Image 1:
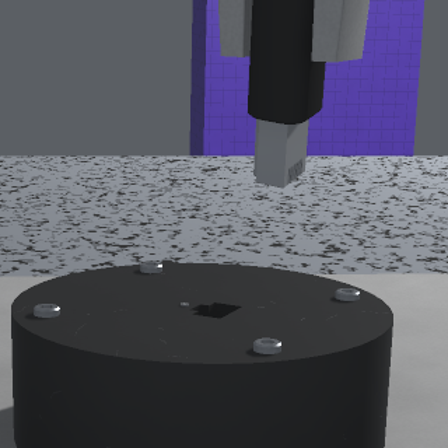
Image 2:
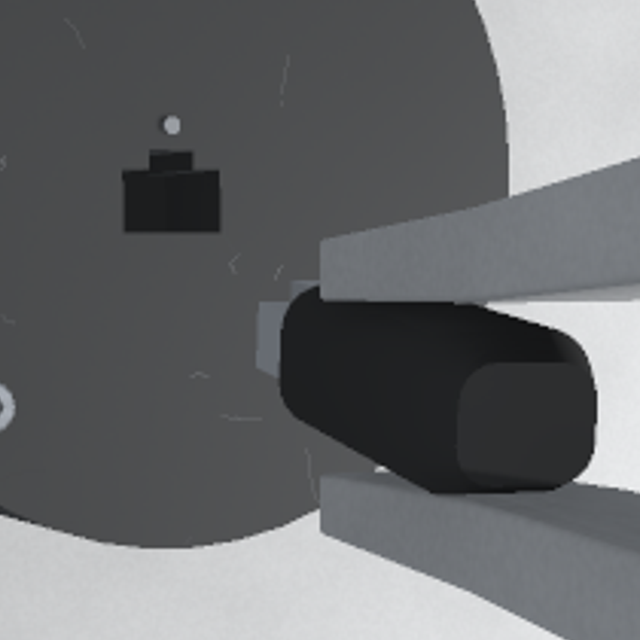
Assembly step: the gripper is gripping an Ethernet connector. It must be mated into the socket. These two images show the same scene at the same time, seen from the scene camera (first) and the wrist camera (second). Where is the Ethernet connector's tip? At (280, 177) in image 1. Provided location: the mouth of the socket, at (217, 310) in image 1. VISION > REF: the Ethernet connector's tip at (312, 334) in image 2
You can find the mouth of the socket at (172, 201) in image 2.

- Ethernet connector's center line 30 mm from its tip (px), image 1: (289, 42)
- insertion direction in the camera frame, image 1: [-0.02, 0.96, 0.28]
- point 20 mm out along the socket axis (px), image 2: (252, 194)
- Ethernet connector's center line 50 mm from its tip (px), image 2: (508, 416)
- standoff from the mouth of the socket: 32.3 mm
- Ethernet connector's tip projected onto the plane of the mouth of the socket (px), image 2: (175, 327)
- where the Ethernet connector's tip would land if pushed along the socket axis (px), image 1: (274, 318)
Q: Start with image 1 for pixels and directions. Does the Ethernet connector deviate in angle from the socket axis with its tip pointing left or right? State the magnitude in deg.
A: left, 1°
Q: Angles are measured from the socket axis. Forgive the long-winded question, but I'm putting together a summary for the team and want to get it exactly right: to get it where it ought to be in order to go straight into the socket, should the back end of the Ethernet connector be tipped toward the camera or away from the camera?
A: Away
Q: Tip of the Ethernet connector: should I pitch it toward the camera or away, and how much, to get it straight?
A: Toward, 13°
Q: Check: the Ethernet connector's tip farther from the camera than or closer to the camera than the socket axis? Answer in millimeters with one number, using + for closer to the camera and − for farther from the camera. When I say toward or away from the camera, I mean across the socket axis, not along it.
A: +5.7
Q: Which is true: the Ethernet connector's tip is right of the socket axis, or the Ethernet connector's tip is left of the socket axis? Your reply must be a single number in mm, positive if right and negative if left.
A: +13.3
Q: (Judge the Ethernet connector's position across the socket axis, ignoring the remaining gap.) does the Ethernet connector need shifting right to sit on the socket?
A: no
